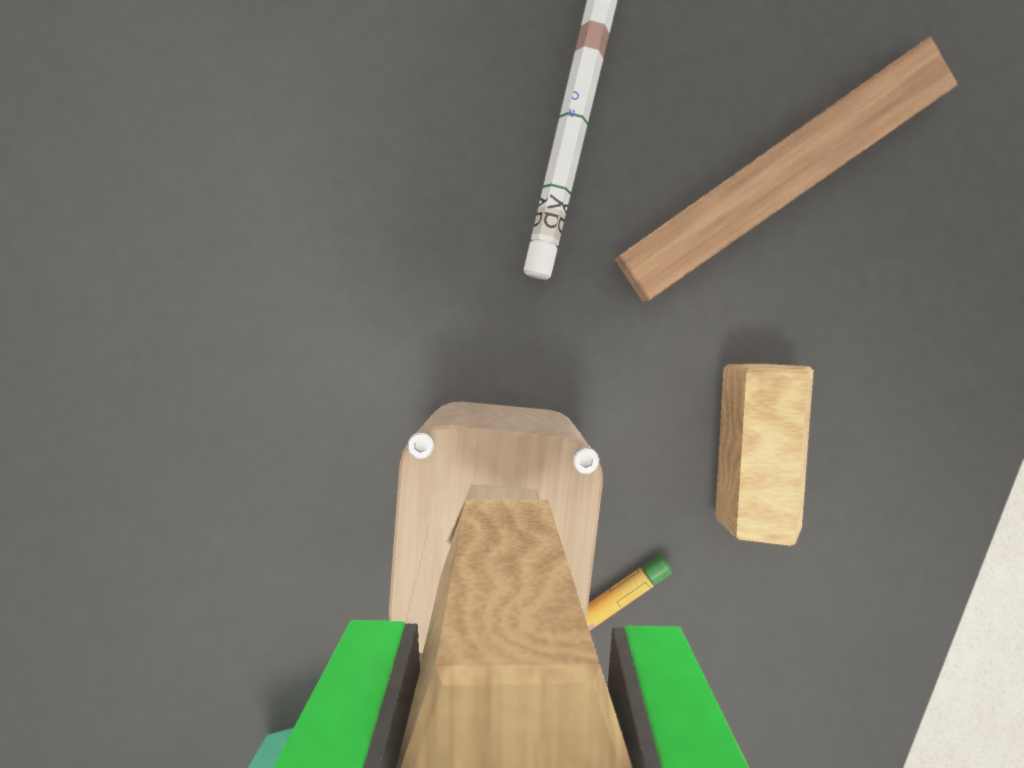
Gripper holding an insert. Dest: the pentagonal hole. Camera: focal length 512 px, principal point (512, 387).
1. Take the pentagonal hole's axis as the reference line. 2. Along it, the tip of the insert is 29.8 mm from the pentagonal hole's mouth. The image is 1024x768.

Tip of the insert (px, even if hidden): (506, 551)
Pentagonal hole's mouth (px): (500, 529)
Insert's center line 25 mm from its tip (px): (509, 617)
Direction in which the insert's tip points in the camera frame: [-0.03, -0.10, 0.99]
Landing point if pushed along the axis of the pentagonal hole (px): (506, 502)

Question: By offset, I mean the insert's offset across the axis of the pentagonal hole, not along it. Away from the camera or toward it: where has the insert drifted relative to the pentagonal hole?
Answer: Toward it

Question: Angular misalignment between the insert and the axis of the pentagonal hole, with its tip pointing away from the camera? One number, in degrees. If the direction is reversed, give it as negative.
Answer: 1

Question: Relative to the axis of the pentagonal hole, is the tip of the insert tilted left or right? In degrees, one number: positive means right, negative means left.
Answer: -1

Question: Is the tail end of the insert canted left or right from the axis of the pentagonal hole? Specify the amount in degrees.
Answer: 1° right

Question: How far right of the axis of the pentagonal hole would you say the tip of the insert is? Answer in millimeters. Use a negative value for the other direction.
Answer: 1.6

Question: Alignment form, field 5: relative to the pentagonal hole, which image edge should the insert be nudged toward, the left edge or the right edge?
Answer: Left edge

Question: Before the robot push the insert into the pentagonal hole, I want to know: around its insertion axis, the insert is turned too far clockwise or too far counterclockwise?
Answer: Too far counterclockwise

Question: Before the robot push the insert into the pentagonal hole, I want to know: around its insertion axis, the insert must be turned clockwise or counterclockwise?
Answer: Clockwise
